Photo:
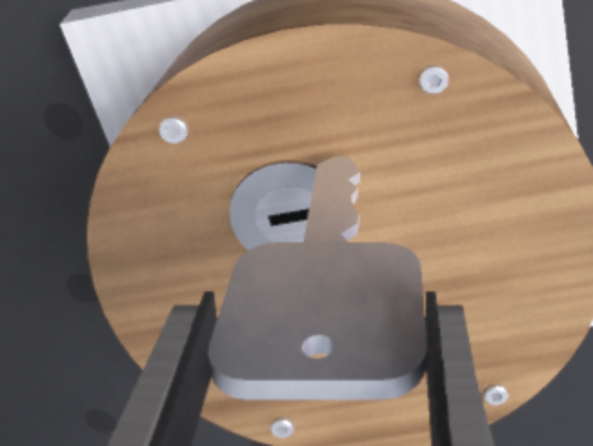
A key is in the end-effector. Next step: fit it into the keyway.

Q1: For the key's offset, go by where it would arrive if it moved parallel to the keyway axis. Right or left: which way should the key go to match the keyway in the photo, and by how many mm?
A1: Left, 8 mm

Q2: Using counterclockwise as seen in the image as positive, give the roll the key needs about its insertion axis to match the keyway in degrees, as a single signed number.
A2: 12

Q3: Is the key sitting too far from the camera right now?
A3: No
